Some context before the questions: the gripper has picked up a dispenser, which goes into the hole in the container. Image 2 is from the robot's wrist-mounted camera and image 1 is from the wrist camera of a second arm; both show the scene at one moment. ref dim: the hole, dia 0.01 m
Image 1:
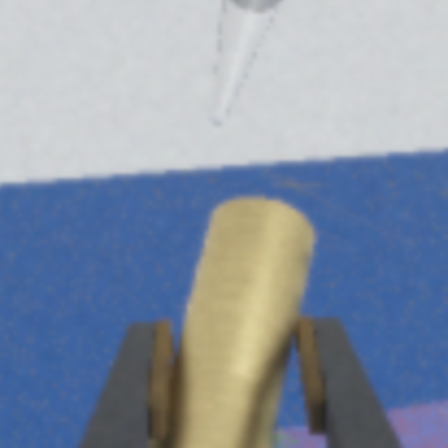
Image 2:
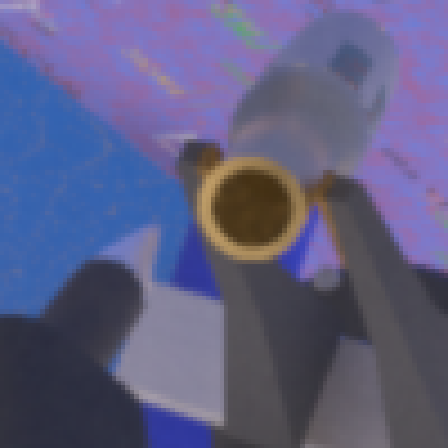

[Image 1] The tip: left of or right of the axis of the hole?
left
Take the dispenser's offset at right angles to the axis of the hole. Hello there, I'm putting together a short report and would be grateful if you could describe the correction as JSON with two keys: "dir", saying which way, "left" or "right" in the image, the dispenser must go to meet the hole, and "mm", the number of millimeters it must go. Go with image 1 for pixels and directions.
{"dir": "right", "mm": 9}
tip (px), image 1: (216, 122)
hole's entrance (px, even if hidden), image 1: (262, 231)
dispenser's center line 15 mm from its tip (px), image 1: (240, 37)
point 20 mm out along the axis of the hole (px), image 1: (291, 111)
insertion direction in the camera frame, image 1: [-0.21, 0.84, -0.51]
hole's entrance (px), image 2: (251, 208)
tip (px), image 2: (152, 231)
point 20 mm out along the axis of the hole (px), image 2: (224, 250)
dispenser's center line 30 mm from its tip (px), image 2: (91, 316)
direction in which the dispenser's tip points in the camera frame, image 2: [0.29, -0.25, 0.92]
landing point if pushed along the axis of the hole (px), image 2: (177, 200)
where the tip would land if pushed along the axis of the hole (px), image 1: (190, 216)
